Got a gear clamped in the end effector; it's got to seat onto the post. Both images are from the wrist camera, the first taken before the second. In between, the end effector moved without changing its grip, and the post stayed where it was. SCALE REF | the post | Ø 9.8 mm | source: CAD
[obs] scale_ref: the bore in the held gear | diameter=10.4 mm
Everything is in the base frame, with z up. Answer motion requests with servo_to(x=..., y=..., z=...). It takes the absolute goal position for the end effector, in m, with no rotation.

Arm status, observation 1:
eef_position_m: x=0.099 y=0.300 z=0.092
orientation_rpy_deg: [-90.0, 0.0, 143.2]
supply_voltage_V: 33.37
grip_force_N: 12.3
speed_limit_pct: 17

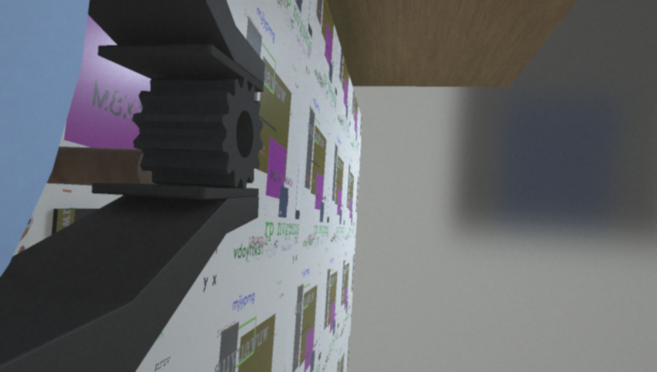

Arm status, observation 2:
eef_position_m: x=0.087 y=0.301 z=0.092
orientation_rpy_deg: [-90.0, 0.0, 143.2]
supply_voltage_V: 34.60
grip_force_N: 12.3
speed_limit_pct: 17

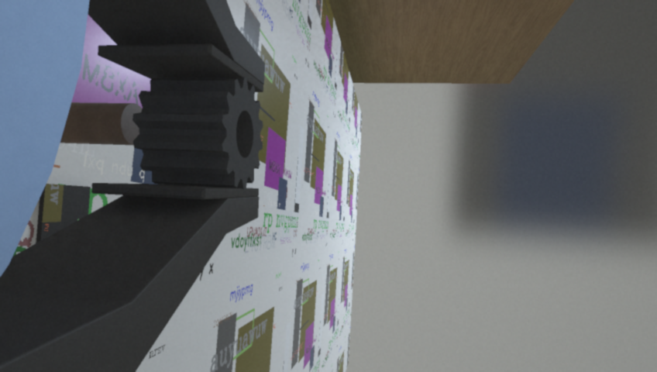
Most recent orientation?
[-90.0, 0.0, 143.2]
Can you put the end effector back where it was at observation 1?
servo_to(x=0.099, y=0.300, z=0.092)
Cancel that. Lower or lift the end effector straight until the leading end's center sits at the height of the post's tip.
servo_to(x=0.087, y=0.301, z=0.083)
